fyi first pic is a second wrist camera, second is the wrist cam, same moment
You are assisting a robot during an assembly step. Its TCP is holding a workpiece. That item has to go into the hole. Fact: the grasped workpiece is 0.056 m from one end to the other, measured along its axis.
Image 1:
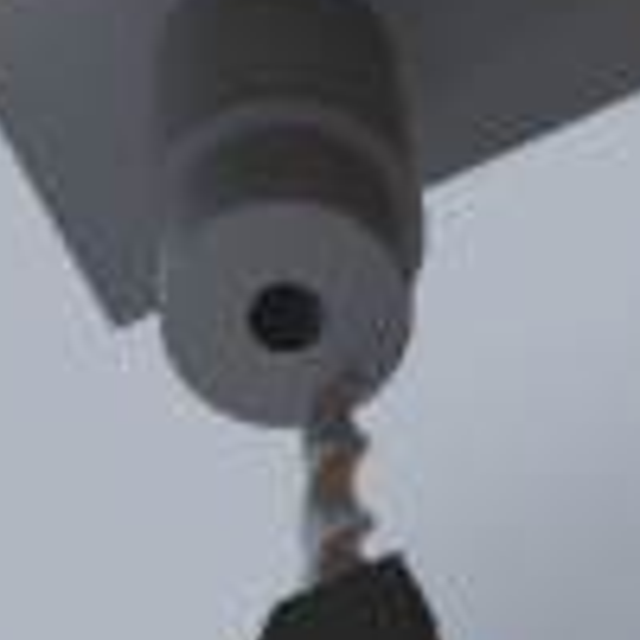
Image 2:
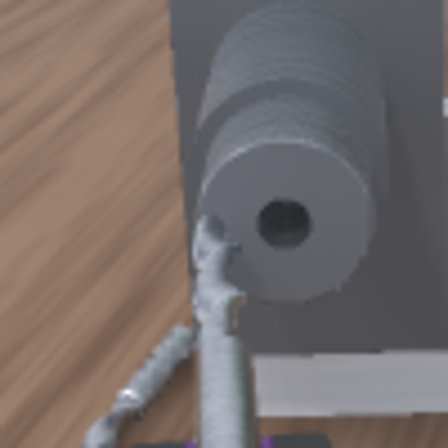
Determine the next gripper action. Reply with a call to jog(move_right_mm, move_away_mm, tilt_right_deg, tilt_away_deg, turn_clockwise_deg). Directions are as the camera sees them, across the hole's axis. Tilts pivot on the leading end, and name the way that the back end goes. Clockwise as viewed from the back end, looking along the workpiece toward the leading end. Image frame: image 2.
jog(6.8, -1.9, -5, 1, 0)
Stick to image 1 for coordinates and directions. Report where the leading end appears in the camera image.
[336, 393]
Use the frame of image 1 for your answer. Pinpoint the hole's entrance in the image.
[286, 318]
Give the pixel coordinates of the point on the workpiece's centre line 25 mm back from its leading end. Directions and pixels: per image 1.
[338, 540]
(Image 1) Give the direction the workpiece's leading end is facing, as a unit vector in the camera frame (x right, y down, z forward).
[0.00, -0.35, 0.94]
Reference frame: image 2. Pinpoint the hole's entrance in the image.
[284, 224]
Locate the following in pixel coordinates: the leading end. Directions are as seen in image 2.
[216, 233]
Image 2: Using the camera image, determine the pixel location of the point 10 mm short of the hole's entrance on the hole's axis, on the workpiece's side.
[281, 260]
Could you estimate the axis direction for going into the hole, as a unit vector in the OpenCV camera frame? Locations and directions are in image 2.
[0.09, -0.35, 0.93]
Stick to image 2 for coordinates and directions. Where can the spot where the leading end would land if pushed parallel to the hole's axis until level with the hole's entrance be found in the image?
[217, 232]
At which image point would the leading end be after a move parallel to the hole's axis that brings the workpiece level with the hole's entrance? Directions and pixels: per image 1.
[336, 392]
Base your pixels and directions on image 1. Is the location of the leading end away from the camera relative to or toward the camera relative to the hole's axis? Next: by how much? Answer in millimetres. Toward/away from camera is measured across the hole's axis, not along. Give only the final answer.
away, 6.3 mm
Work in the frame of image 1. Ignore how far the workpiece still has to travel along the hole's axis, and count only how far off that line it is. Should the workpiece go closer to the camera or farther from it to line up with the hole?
Closer
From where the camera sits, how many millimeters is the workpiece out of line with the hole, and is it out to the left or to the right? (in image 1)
3.2 mm, to the right
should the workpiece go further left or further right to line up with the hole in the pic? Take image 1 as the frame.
further left
